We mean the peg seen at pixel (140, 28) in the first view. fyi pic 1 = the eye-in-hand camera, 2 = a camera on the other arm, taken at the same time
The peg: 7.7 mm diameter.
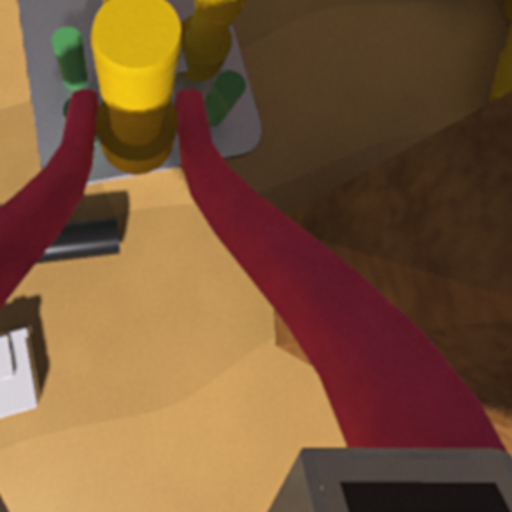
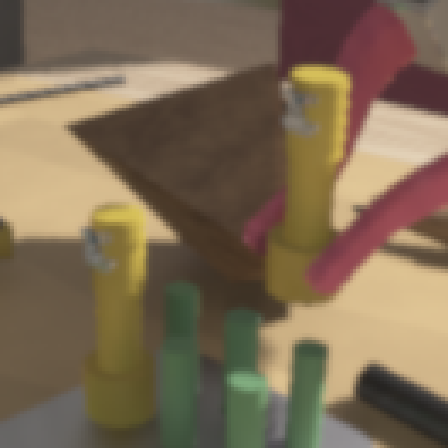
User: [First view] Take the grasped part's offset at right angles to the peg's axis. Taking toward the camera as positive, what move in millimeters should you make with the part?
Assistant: -31 mm
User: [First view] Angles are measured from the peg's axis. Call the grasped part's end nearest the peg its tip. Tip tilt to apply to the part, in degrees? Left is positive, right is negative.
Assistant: +3°
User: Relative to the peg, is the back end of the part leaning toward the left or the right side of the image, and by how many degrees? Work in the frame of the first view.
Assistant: Toward the left side, 3 degrees
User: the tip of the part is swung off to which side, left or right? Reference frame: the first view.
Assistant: right
